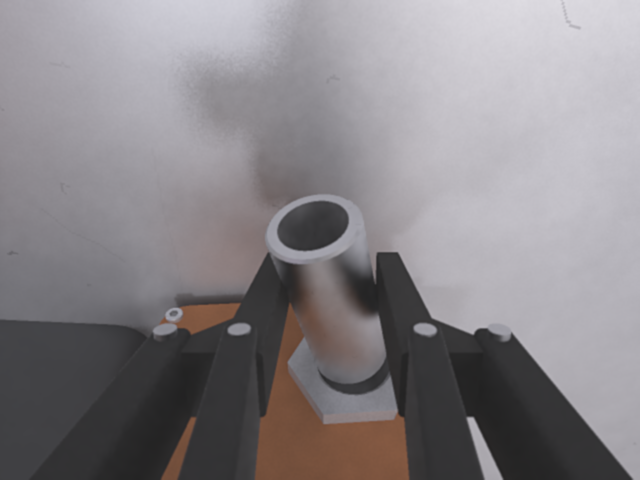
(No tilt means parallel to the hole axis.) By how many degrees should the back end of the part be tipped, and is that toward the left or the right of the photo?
11°, toward the right.

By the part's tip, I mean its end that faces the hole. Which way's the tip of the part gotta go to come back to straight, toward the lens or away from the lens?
Toward

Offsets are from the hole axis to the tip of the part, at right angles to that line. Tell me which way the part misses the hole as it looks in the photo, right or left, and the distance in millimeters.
Left, 1.4 millimeters

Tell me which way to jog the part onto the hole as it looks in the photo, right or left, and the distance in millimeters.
Right, 1.4 millimeters

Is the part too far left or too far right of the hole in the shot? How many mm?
Left, 1.4 mm

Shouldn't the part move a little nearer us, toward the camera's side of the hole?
Yes

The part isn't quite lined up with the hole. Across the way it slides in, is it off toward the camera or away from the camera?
away
